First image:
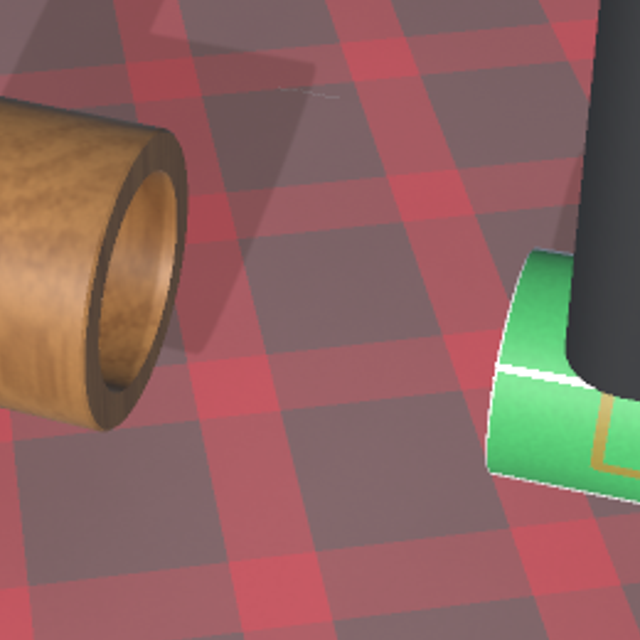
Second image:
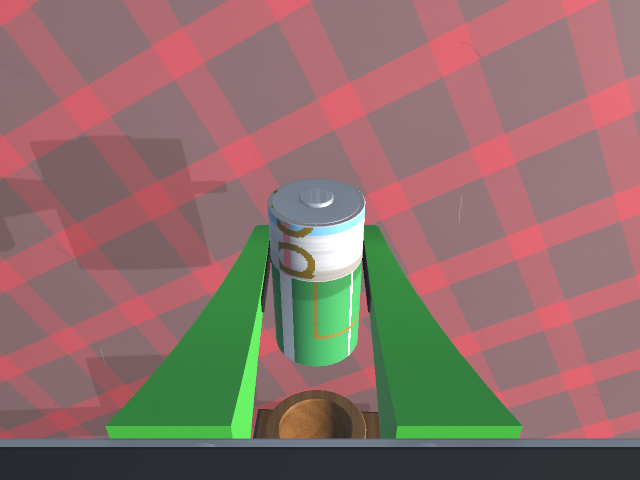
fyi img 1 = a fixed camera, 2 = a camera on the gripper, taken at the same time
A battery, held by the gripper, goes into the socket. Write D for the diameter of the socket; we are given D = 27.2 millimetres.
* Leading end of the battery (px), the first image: x=510, y=360
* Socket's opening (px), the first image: x=139, y=282
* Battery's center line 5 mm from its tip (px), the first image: x=554, y=369
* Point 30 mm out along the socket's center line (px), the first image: x=382, y=335
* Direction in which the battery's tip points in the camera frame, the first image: [-0.94, -0.20, 0.28]
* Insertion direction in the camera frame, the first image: [-0.95, -0.23, 0.22]
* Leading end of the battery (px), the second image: x=317, y=336
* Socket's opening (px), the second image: x=315, y=427
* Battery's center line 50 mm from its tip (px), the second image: x=316, y=199
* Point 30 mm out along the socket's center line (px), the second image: x=314, y=367
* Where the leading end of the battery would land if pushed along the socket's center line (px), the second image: x=319, y=431
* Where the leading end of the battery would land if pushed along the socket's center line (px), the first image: x=135, y=279

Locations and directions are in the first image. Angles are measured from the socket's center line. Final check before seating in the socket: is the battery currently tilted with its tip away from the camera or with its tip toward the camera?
It is tilted with its tip 3° away from the camera.

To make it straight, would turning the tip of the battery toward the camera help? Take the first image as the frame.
Yes

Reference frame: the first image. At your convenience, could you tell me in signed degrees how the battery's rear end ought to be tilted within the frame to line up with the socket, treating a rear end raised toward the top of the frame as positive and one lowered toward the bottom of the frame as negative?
-2°

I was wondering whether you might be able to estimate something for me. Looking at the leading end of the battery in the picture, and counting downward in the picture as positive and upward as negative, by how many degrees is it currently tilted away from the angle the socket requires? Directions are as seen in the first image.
+2°

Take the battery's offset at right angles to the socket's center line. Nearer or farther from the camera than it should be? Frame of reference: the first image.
nearer

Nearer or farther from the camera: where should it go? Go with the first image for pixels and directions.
farther
